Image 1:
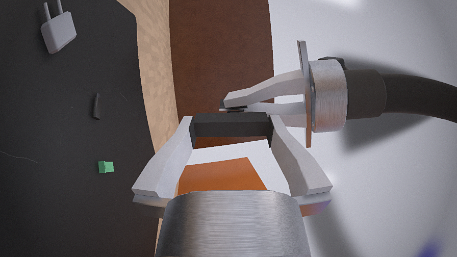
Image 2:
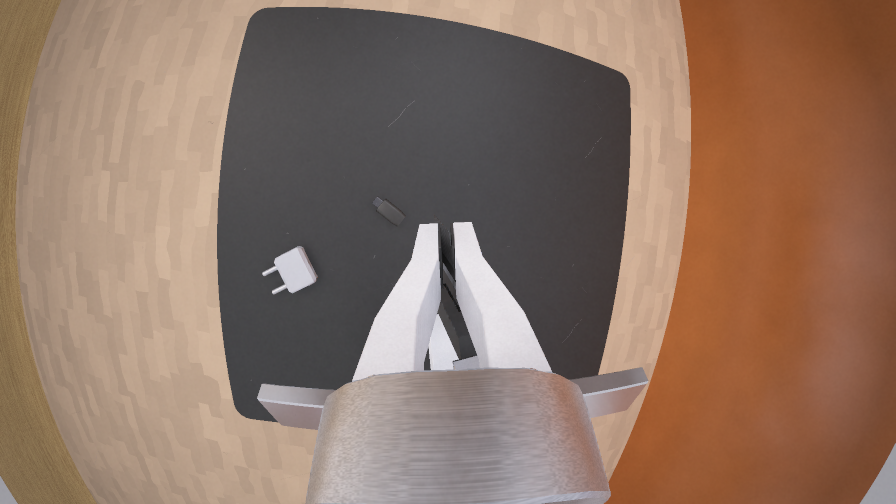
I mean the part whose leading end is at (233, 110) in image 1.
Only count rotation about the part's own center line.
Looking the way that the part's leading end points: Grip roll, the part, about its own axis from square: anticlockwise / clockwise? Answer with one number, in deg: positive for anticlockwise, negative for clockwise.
13.2
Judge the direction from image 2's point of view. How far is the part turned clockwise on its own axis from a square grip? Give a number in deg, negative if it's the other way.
-13.2
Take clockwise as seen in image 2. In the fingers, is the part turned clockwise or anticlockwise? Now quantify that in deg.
anticlockwise, 13.2 degrees
